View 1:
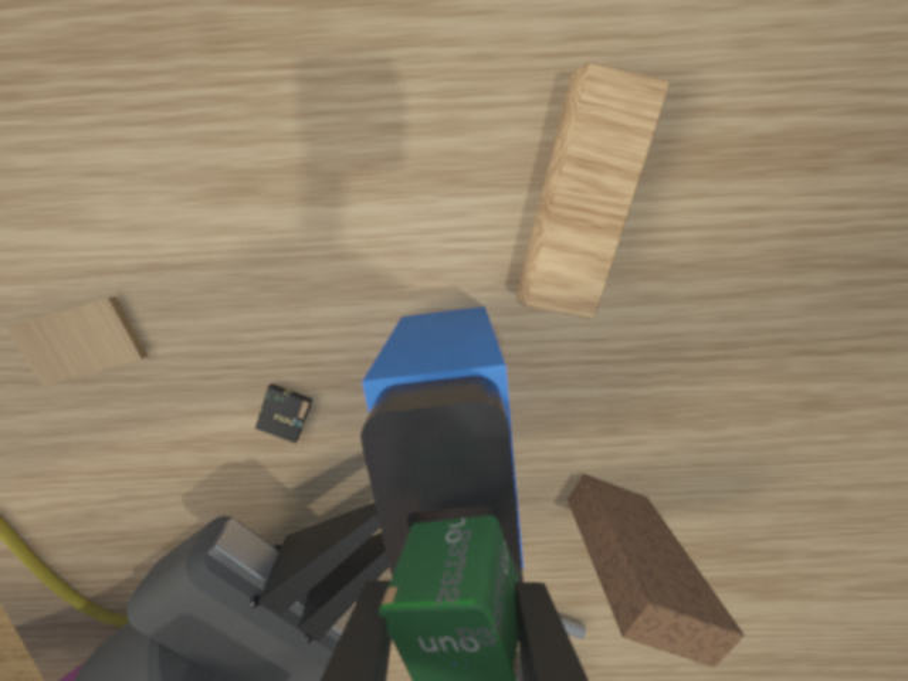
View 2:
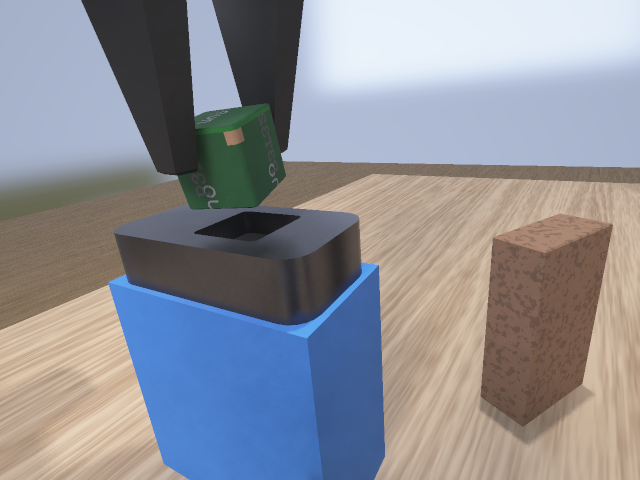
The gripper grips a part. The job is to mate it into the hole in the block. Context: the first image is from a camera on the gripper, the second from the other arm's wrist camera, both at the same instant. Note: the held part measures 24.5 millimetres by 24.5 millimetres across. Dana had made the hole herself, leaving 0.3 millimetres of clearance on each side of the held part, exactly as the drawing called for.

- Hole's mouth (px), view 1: (453, 542)
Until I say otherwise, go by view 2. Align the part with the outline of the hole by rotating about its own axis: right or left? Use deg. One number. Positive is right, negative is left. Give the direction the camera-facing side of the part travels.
-12
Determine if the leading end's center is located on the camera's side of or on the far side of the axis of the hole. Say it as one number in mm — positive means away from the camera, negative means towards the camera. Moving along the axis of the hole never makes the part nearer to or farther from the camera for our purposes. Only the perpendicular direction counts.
7
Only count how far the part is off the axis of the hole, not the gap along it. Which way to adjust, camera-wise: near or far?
Near.
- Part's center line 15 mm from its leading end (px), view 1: (454, 609)
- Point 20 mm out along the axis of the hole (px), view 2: (239, 160)
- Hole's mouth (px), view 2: (248, 224)
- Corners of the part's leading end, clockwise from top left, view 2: (189, 209), (227, 179), (286, 175), (256, 207)
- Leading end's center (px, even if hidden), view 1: (465, 554)
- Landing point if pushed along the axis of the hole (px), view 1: (465, 527)
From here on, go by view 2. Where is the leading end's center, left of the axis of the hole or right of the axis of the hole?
Left
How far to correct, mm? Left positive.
-1 mm
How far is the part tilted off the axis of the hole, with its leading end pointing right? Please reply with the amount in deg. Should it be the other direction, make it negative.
8
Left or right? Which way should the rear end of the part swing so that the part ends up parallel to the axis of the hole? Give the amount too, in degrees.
8° right
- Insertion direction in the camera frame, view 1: [0.01, -0.30, 0.95]
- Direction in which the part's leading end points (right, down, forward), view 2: [0.18, 0.85, 0.50]
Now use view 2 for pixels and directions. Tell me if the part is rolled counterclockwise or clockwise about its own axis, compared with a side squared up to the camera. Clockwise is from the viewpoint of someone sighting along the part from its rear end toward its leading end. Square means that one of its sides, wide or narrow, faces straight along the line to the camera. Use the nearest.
Clockwise
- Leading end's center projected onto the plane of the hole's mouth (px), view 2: (244, 219)
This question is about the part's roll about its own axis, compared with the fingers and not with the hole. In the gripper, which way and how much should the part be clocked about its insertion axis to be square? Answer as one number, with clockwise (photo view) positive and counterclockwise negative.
19°
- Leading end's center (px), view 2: (240, 191)
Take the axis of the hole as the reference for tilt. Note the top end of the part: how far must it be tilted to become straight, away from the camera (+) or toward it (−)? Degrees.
9°
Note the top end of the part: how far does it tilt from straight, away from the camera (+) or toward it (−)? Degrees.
-9°
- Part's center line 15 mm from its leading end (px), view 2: (226, 147)
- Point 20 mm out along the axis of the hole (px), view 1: (453, 608)
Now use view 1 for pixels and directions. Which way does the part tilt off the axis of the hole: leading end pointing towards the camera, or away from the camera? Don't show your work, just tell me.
Towards
